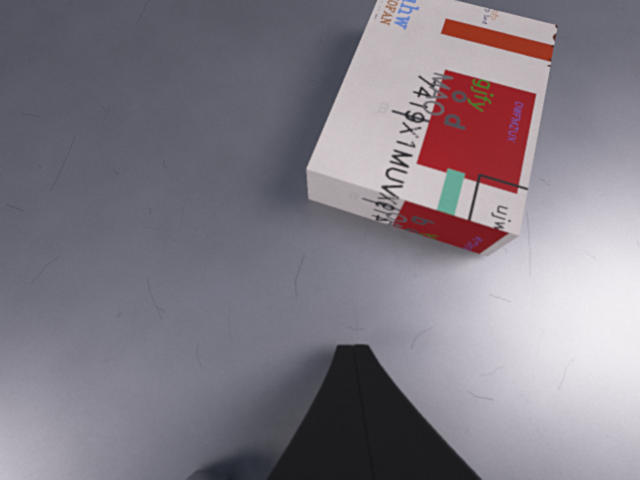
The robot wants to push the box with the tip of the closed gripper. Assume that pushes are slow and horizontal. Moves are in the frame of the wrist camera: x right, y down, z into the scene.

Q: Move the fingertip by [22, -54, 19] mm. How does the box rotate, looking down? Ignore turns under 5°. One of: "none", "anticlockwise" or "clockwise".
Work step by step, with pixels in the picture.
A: The push goes from [352, 348] to [407, 186].
In the picture, it goes mostly up.
The center of mass is at [433, 112]. Projected to the push's height, it's at [430, 118].
The push's line passes through the center of mass.
Pushing up, through the center of mass, slides it with almost no turn.
Answer: none

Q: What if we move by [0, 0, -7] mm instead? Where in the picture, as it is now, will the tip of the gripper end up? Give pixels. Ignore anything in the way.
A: [354, 356]

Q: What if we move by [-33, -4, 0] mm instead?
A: [246, 335]

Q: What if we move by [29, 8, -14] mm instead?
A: [464, 392]

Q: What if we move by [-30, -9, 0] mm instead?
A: [255, 318]

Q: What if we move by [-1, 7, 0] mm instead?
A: [349, 370]
